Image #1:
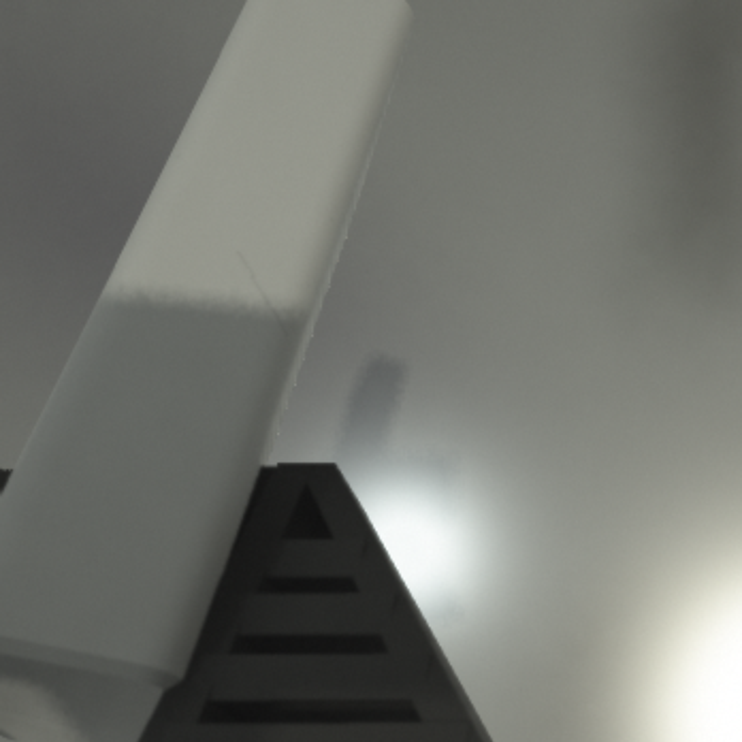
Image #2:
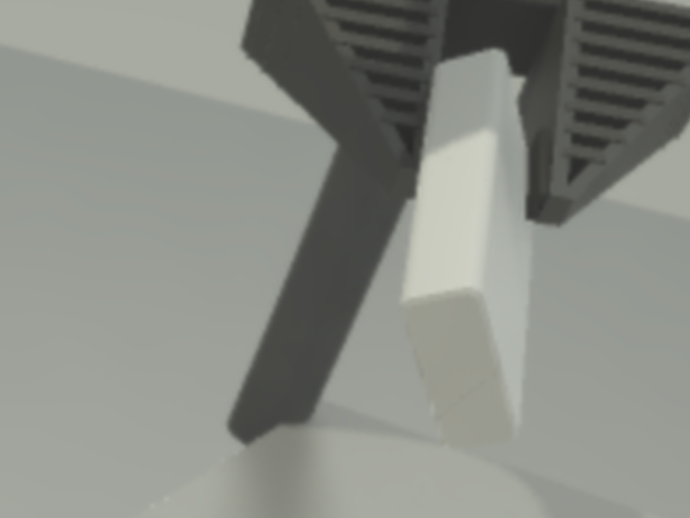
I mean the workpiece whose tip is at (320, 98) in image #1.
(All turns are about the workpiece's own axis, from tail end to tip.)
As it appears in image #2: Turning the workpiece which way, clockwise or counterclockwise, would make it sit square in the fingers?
Clockwise
